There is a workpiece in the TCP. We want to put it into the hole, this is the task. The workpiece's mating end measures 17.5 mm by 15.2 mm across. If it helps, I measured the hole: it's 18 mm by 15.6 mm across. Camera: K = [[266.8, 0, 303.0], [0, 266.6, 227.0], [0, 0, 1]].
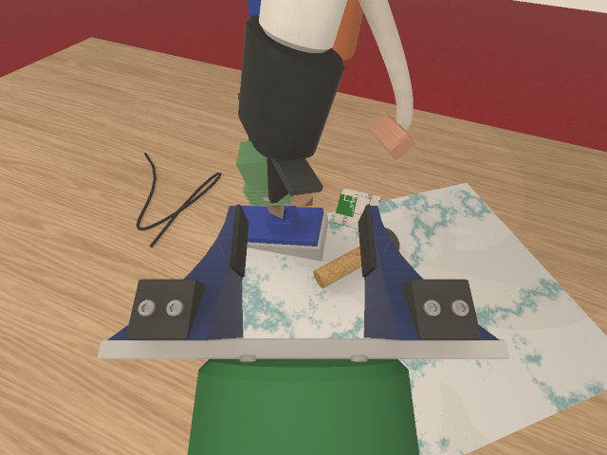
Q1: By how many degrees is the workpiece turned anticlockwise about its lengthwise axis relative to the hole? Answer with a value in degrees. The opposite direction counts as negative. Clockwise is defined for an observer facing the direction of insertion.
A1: +7

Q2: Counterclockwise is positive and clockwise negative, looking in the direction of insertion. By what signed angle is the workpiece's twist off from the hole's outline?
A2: +7°

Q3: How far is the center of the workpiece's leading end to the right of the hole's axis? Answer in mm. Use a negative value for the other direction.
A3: -2

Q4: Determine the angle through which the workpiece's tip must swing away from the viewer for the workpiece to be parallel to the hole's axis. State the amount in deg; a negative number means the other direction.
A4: -9

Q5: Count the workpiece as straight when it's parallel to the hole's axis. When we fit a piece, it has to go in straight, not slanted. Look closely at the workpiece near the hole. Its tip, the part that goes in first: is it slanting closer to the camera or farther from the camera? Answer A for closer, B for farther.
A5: B

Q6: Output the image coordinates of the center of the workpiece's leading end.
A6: [279, 212]

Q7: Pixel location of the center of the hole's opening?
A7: [281, 213]

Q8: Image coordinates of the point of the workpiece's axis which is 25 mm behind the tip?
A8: [273, 199]

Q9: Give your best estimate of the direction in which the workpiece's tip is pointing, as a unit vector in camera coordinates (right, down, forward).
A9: [0.14, 0.48, 0.87]

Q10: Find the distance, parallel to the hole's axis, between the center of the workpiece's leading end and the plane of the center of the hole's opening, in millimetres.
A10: 2 mm

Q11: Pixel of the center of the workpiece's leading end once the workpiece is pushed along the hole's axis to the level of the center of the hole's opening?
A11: [279, 213]

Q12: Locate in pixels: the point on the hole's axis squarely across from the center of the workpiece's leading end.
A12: [280, 212]
